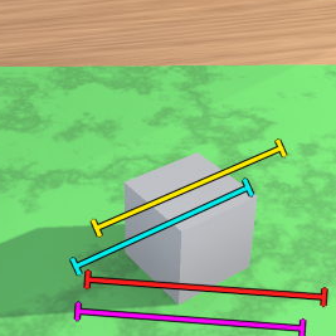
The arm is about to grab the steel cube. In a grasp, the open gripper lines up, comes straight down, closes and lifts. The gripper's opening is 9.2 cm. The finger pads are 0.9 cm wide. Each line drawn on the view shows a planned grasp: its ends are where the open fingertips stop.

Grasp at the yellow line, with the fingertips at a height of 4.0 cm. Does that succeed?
No.
